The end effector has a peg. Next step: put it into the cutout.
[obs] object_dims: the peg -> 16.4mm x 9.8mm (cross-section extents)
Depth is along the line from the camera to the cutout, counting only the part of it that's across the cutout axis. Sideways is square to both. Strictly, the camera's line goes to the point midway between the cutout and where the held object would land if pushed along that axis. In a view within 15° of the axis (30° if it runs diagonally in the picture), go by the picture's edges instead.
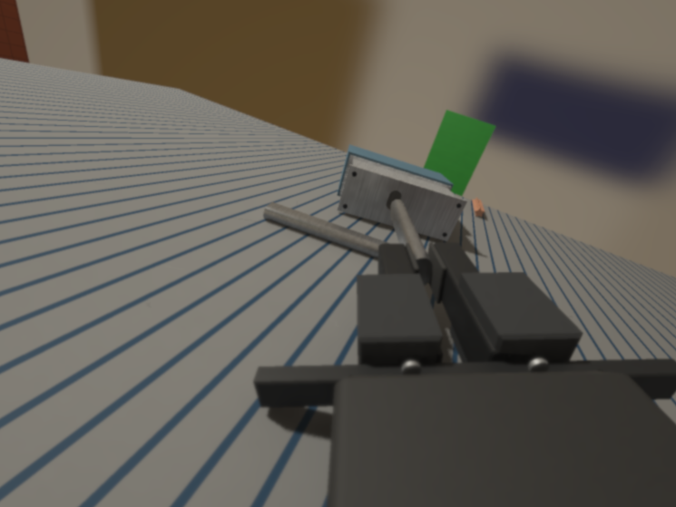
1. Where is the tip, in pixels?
[397, 209]
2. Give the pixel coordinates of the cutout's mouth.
[393, 200]
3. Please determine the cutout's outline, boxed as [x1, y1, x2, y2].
[386, 190, 401, 210]
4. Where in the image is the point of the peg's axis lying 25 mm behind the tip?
[401, 222]
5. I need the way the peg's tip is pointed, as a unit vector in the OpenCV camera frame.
[-0.02, -0.50, 0.87]
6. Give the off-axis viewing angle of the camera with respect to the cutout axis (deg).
19
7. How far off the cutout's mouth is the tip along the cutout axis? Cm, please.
Can't tell exactly from this far: about 1.80 to 4.40 cm. A closer look would help.
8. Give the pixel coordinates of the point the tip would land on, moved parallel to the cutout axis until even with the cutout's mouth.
[393, 199]
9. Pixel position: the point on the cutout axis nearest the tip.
[397, 210]
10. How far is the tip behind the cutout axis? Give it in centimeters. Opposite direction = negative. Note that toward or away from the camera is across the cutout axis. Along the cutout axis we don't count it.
-0.08
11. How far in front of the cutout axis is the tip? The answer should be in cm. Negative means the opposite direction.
0.08
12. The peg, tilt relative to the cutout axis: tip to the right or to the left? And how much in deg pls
0°
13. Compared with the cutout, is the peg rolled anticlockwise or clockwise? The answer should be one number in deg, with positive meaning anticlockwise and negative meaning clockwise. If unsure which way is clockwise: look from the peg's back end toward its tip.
17
